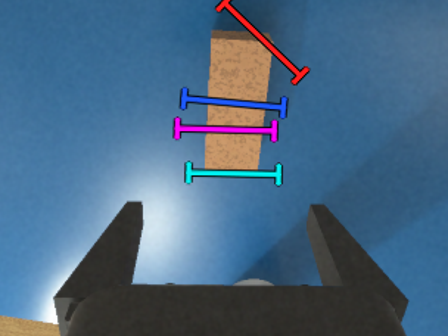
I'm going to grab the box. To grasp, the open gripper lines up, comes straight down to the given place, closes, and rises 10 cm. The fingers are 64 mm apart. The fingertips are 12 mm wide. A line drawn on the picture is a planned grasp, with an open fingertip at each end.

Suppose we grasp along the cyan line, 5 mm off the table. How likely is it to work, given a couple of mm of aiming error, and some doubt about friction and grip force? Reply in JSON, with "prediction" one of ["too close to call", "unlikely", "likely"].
{"prediction": "unlikely"}
